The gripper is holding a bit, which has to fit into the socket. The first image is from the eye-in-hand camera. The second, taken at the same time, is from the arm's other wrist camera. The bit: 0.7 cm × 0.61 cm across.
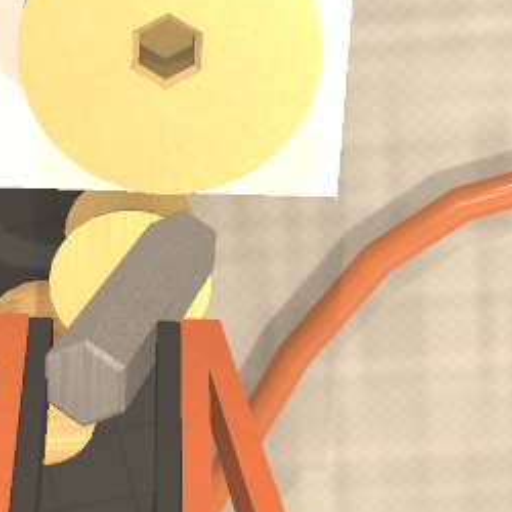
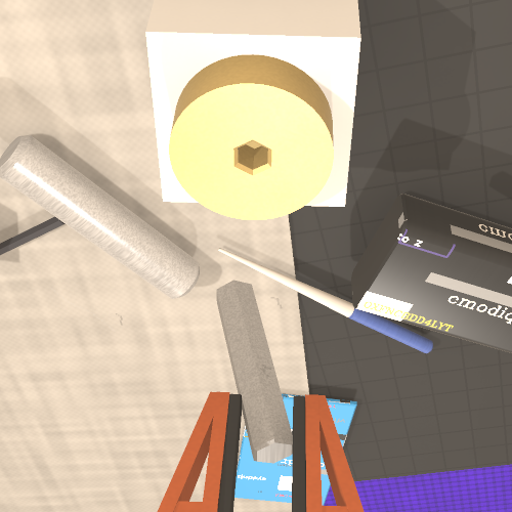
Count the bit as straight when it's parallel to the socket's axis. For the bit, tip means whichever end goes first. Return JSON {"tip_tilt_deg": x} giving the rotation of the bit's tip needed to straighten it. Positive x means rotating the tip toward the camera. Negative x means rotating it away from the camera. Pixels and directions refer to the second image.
{"tip_tilt_deg": -4}

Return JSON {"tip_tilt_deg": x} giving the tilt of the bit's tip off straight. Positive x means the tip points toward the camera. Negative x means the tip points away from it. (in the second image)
{"tip_tilt_deg": 4}

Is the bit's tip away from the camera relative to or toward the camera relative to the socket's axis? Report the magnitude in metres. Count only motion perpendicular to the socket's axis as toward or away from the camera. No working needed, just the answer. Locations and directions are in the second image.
toward, 0.004 m

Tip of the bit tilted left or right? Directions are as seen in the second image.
Left

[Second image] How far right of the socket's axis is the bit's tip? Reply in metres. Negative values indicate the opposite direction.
-0.002

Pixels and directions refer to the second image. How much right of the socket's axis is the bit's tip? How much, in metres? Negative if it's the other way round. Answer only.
-0.002
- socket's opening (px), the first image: (166, 51)
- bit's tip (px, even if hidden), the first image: (183, 244)
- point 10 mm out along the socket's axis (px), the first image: (167, 80)
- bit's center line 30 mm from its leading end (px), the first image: (91, 374)
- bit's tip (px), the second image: (233, 291)
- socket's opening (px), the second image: (252, 157)
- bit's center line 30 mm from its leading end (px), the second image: (271, 440)
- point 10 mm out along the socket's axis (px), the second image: (250, 187)
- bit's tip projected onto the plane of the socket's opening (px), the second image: (246, 142)
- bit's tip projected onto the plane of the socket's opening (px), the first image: (177, 83)

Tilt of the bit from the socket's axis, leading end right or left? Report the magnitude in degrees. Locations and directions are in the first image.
right, 14°

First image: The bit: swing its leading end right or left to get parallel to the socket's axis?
left
